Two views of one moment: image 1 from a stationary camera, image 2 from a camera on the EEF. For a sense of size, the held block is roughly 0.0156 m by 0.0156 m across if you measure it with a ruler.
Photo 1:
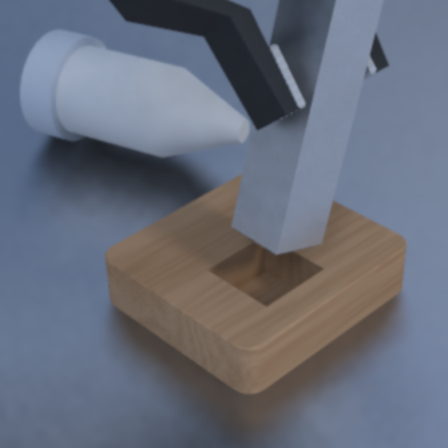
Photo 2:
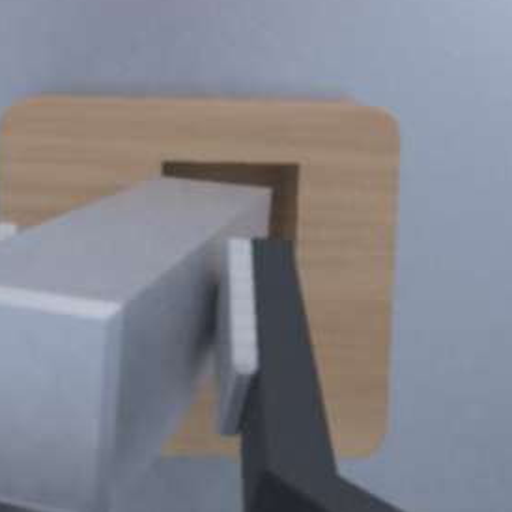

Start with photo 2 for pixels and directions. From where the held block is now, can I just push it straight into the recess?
Not yet. Swing the held block's rear end 17 degrees to the right, pivoting on its tip. Twist it 3 degrees anticlockwise, as seen from its rear end. Move the held block 3.2 mm to the right. Then push it straight in.
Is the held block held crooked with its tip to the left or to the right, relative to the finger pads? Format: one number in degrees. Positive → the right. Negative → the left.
+17
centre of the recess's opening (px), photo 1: [265, 269]
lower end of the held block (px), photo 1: [275, 238]
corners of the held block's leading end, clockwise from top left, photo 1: [235, 230], [276, 222], [315, 246], [275, 255]
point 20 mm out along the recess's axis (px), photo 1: [265, 201]
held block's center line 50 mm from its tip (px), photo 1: [323, 34]
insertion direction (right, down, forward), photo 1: [0.04, 0.79, 0.61]
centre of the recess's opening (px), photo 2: [228, 230]
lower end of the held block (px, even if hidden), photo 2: [211, 237]
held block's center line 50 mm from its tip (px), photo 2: [88, 334]
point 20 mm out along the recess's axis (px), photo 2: [244, 258]
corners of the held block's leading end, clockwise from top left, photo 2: [166, 182], [265, 193], [256, 293], [159, 279]
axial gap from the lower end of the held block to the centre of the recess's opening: 7.8 mm
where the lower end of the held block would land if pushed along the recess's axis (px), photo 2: [206, 227]
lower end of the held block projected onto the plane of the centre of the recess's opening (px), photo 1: [275, 264]
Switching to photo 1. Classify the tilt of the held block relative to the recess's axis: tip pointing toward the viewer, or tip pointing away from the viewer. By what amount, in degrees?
toward, 12 degrees
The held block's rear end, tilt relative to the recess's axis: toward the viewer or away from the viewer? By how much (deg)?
away, 12 degrees
